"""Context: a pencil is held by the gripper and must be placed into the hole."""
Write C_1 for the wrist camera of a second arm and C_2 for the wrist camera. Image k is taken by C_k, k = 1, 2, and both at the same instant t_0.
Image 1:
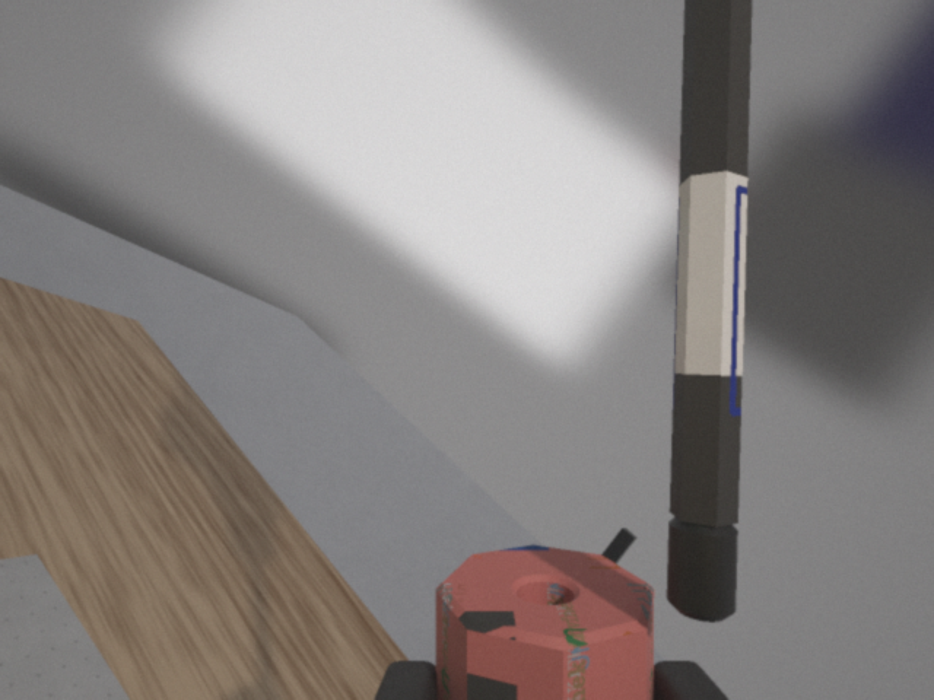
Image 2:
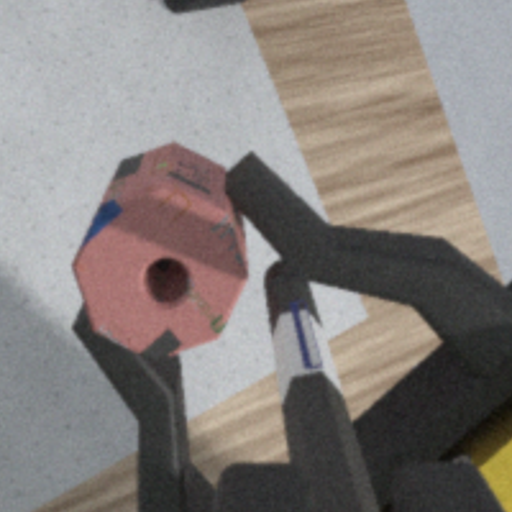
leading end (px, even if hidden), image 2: (285, 279)
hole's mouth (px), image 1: (545, 588)
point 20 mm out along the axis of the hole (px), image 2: (158, 327)
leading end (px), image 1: (700, 611)
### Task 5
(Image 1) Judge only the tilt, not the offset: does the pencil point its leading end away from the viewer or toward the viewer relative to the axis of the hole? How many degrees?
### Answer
toward, 3°
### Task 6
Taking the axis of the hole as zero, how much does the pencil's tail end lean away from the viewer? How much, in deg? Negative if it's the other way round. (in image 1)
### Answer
+3
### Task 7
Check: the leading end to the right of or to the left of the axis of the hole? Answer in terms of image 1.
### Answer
right
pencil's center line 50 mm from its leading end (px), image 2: (312, 399)
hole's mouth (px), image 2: (166, 282)
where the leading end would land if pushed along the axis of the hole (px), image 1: (699, 637)
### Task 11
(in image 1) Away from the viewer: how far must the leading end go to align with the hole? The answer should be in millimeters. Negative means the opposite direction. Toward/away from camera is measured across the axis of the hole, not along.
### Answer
+7.8
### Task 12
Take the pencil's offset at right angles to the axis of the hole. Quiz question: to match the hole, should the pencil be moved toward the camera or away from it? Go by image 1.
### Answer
Away from it
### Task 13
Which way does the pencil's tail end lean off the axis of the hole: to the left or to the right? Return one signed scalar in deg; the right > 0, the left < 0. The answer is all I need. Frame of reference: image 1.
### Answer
+1
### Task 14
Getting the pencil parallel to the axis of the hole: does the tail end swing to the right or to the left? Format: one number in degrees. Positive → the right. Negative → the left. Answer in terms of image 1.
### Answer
-1
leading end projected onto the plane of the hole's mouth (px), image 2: (284, 273)
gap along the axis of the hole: 3.0 mm
